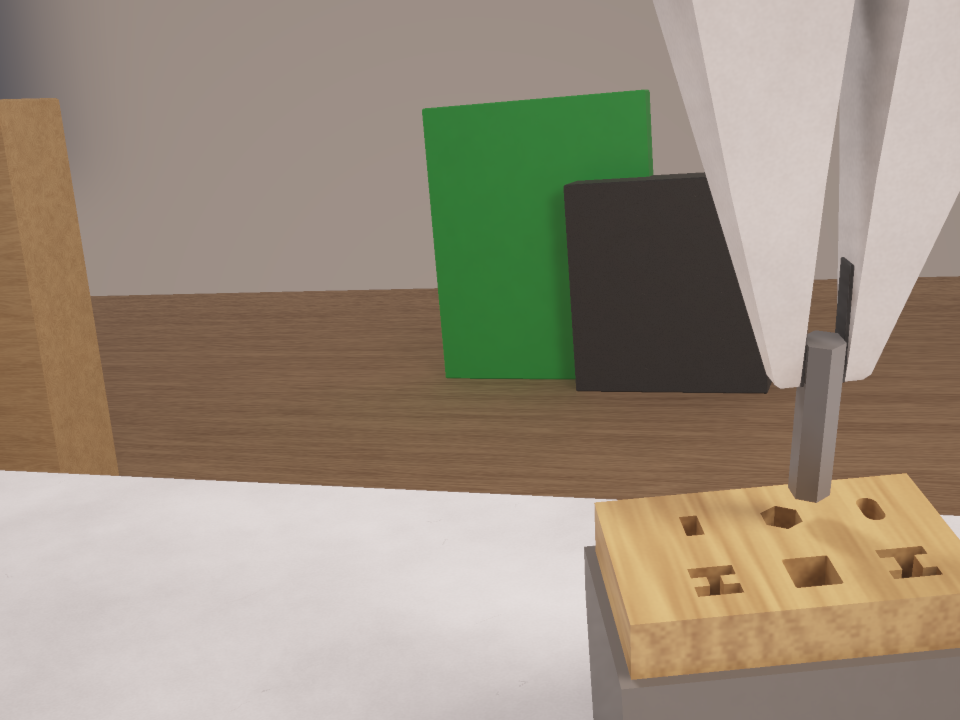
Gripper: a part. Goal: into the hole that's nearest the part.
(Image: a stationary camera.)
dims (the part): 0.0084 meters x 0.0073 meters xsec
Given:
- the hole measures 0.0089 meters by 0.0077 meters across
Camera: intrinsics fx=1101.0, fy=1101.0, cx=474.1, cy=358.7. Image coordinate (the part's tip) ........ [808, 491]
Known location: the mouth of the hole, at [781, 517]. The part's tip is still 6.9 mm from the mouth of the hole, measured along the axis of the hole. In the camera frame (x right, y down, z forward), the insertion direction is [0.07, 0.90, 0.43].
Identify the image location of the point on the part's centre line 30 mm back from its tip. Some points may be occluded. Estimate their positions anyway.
[821, 362]
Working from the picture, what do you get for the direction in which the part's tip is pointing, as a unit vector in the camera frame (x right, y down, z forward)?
[0.06, 0.88, 0.47]
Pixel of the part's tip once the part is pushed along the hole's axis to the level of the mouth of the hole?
[806, 519]
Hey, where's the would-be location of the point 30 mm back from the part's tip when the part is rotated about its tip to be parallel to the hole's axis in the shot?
[818, 359]
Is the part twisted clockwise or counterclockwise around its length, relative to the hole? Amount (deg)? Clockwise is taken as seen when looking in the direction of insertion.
counterclockwise, 2 degrees
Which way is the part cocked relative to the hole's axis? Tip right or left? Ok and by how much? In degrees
left, 1 degree
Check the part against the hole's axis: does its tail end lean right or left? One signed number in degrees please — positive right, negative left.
+1
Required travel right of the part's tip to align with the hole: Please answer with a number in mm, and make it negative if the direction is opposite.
-5.1
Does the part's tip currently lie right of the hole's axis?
yes
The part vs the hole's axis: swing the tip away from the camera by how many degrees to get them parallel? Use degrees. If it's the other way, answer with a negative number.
-2
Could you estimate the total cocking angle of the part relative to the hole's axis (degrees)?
3 degrees
